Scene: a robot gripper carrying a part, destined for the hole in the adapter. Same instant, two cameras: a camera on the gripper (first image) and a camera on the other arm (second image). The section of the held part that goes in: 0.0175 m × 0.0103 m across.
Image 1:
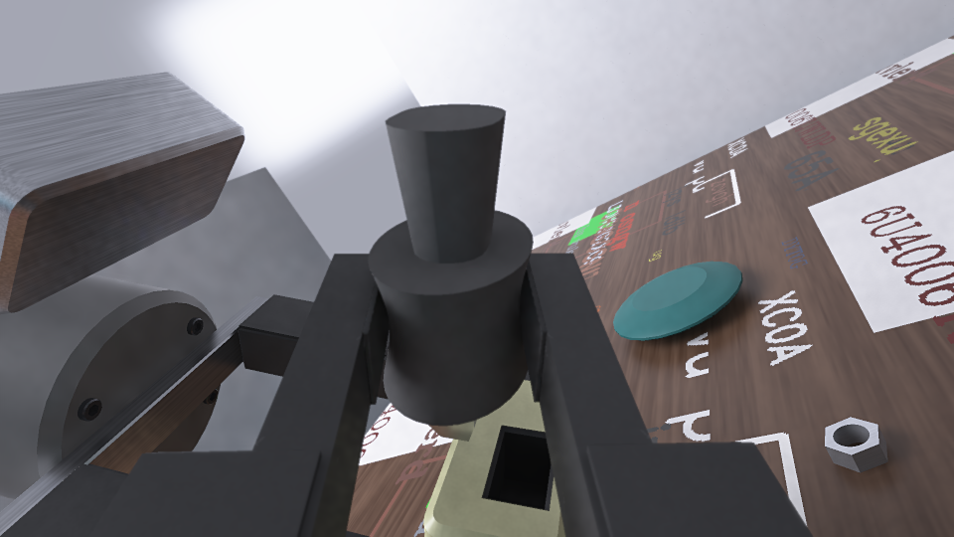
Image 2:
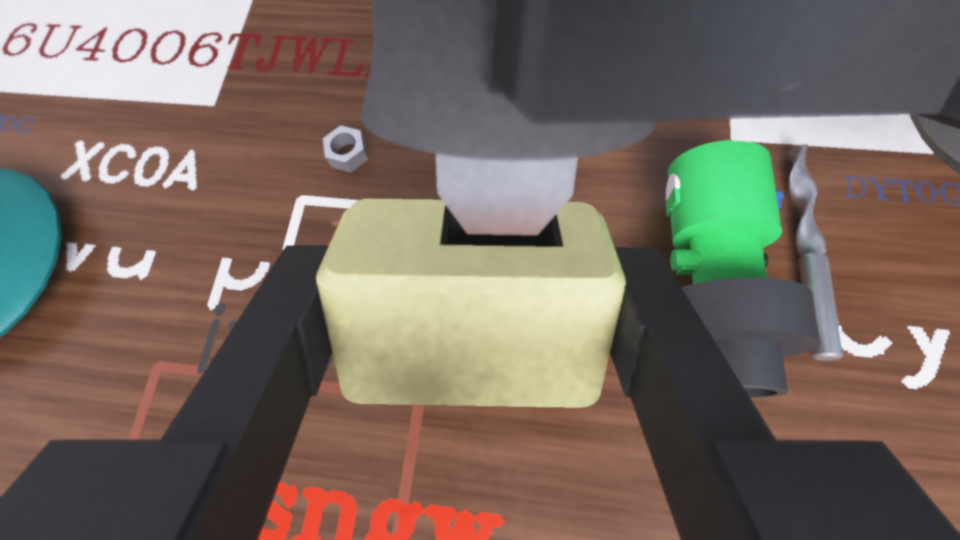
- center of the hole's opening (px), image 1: (523, 464)
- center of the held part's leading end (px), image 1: (461, 422)
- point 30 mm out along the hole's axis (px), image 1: (527, 348)
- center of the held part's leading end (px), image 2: (501, 223)
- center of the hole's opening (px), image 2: (500, 225)
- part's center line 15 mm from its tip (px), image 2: (506, 124)
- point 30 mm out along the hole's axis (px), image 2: (508, 45)
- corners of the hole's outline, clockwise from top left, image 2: (449, 207), (550, 209), (557, 243), (445, 242)
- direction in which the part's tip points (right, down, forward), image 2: [-0.01, 0.80, 0.60]
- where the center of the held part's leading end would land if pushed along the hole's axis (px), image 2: (499, 270)
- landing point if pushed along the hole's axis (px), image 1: (462, 451)
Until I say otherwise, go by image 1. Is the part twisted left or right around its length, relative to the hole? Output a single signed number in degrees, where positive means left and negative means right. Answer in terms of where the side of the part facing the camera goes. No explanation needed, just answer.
0
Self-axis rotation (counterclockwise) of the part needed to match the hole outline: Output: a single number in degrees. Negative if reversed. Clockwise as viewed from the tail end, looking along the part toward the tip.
0
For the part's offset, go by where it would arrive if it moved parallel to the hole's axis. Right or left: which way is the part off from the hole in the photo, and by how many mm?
Left, 13 mm
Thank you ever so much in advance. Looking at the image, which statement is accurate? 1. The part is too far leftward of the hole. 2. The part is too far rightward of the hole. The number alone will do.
1
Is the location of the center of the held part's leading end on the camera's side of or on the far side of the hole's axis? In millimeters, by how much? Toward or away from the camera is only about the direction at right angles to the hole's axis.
far side, 3 mm
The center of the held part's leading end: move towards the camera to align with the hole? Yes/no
yes
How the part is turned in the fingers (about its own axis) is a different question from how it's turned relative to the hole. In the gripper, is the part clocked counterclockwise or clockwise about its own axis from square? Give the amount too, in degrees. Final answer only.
clockwise, 16°
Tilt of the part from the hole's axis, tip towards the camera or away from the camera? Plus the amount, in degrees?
0°
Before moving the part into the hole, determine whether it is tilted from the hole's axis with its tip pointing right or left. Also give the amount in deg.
0°
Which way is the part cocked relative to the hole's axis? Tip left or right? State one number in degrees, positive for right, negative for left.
0
